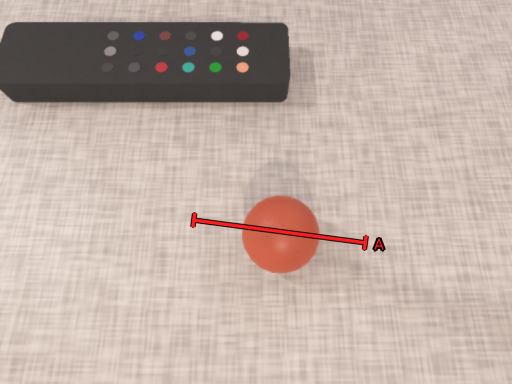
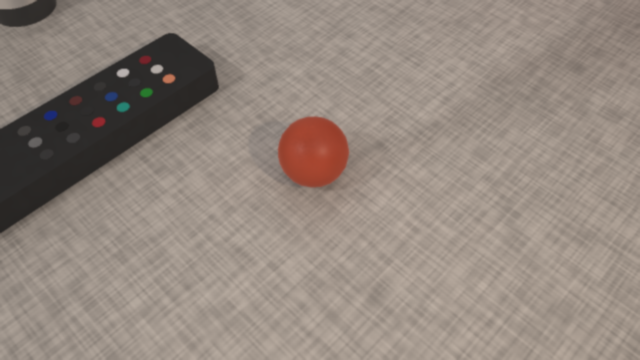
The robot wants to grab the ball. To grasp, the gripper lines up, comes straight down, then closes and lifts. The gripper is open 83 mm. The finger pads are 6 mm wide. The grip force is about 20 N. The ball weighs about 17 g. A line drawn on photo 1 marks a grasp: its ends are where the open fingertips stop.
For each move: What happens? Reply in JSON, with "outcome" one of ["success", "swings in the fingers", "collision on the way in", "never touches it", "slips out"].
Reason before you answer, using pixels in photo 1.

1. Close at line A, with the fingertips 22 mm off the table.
Open fingertips: (193, 220) and (365, 242)
Way in: clear.
The fingers overlap it by 16 mm from their tips.
Width at the pads: 36 mm
Once gripped, the pads press on it about 10° from head-on.
Weight: about 17 g
Center of mass: (280, 234), 0 mm horizontally from the middle of where it's gripped
The pads can hold that.
Answer: {"outcome": "success"}
